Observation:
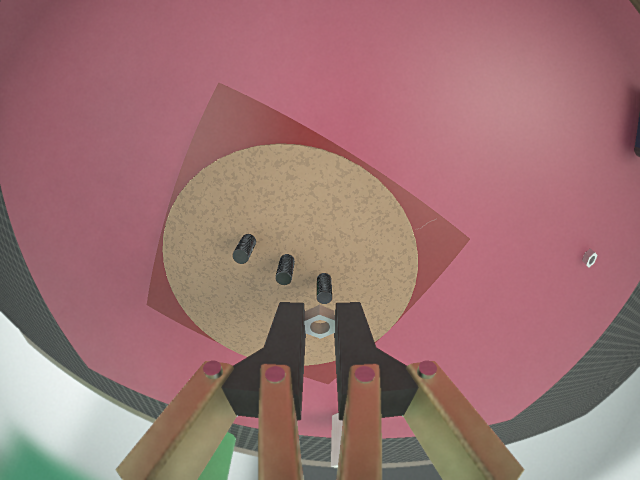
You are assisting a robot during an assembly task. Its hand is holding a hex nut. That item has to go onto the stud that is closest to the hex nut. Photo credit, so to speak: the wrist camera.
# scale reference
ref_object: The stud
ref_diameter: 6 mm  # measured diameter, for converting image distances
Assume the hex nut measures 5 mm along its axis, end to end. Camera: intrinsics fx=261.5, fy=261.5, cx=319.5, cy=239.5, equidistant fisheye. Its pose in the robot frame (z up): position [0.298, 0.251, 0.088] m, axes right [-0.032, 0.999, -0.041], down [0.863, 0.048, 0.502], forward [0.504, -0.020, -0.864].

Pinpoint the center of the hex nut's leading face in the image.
(319, 316)
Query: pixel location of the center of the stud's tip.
(324, 298)
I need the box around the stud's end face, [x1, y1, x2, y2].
[316, 292, 332, 304]
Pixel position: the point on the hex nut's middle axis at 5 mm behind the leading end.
(319, 327)
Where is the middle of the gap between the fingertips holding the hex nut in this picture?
(320, 320)
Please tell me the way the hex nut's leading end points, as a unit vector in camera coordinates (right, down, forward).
[0.00, -0.44, 0.90]
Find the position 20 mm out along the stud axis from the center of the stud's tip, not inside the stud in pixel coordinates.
(325, 339)
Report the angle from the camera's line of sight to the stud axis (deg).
39
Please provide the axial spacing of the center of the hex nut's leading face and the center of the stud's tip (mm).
9.0
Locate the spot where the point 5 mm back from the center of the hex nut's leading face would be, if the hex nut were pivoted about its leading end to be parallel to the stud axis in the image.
(319, 327)
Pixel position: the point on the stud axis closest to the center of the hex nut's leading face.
(324, 315)
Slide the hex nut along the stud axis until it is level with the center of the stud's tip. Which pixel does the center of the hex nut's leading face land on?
(319, 299)
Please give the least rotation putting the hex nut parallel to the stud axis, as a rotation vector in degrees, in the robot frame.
[0, 0, 0]
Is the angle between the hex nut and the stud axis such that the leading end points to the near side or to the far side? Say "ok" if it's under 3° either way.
ok
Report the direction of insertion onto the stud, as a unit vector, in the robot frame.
[0.07, -0.04, -1.00]
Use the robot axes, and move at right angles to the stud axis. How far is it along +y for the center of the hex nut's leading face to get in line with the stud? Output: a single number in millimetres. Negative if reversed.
1.6
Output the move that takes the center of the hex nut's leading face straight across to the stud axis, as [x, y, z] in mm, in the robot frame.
[-0.7, 1.6, -0.1]
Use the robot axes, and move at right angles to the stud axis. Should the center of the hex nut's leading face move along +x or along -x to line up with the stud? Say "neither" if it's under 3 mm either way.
neither
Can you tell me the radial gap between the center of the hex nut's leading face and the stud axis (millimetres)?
1.7
